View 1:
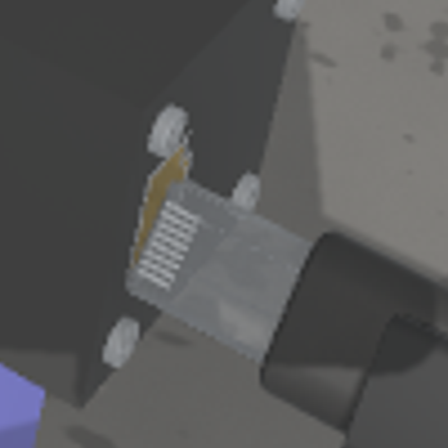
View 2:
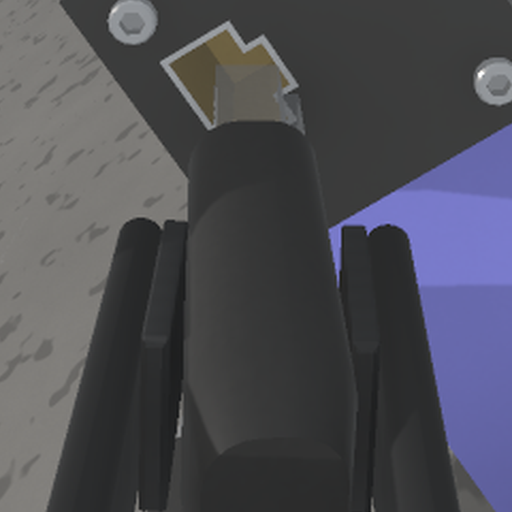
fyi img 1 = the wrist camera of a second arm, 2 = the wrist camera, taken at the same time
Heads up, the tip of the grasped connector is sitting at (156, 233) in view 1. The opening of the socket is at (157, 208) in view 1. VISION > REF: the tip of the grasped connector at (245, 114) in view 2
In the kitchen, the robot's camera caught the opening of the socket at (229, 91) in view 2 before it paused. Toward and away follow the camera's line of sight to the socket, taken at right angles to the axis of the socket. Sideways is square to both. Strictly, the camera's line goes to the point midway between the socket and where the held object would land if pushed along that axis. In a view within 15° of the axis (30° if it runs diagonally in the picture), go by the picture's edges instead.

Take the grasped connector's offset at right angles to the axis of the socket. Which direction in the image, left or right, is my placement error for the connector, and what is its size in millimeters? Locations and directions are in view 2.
Right, 1.8 mm
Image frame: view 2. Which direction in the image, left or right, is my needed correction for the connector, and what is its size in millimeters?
Left, 1.8 mm
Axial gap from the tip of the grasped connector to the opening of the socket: 0.4 mm
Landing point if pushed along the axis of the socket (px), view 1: (152, 231)
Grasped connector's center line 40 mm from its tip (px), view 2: (266, 408)
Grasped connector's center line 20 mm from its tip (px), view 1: (343, 332)
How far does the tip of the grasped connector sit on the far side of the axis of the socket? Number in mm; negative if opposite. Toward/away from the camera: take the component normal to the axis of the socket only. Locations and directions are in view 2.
2.5
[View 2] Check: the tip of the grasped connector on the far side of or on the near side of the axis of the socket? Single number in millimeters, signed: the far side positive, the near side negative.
2.5
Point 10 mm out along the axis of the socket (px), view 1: (248, 256)
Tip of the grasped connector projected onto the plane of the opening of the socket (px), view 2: (245, 112)
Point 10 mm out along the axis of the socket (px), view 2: (226, 142)
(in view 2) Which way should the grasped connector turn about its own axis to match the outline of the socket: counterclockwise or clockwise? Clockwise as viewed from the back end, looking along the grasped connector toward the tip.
Counterclockwise
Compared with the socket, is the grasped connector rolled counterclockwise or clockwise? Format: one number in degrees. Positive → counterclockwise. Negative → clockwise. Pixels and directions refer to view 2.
-34
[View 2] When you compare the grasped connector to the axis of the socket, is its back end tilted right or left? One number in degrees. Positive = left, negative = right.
-3
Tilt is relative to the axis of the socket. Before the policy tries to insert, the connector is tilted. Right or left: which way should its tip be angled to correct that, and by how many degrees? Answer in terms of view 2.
Right, 3 degrees
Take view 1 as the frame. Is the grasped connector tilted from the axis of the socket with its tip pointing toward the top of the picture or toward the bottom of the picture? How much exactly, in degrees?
0°
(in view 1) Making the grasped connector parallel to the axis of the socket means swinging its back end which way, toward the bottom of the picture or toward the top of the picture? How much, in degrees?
0°
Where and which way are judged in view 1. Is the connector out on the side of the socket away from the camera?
Yes
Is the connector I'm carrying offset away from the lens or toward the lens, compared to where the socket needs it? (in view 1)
It's offset away from the lens.
